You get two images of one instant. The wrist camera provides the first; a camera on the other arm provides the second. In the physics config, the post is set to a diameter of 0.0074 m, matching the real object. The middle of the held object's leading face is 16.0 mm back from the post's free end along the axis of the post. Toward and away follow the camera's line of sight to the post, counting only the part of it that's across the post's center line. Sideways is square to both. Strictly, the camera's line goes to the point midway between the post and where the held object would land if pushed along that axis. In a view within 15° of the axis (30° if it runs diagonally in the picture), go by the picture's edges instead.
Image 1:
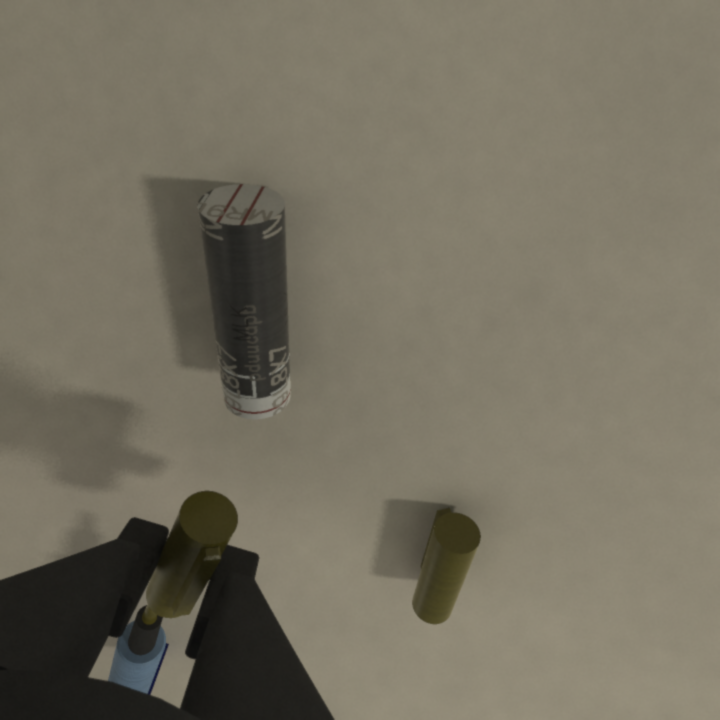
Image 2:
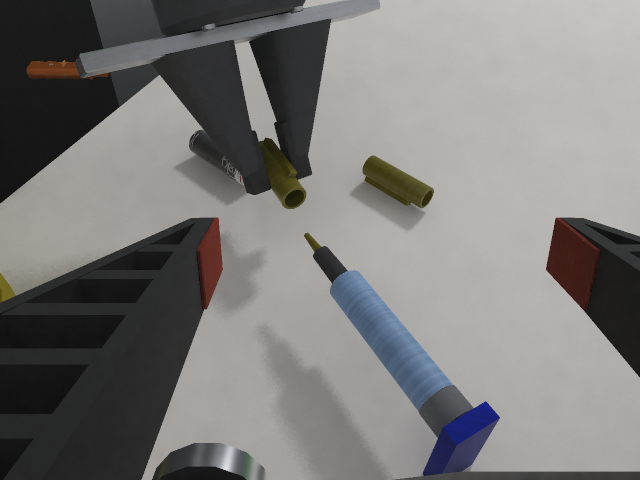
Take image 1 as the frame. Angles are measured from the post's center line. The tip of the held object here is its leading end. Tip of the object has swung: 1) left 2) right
1
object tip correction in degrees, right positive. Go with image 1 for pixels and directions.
3
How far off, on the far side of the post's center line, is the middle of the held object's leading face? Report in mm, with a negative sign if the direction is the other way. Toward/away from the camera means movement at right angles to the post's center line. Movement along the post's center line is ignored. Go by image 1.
-5.0
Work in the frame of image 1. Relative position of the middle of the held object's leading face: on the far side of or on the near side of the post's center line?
Near side
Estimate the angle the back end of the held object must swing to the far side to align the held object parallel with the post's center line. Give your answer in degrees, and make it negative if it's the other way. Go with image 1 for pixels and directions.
0
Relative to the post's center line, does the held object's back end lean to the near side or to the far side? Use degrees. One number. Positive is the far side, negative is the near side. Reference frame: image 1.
0
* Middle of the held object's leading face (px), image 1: [171, 593]
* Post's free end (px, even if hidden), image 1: [154, 599]
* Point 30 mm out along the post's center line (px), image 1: [173, 540]
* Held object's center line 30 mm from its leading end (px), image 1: [202, 530]
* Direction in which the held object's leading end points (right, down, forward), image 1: [-0.40, 0.65, 0.64]
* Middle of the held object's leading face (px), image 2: [294, 198]
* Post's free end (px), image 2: [306, 234]
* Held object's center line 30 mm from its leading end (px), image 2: [265, 158]
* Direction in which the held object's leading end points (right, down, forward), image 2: [0.45, 0.64, -0.62]
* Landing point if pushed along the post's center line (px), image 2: [314, 222]
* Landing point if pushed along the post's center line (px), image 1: [161, 622]
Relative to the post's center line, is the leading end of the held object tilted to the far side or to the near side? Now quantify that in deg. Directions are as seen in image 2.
Near side, 1°
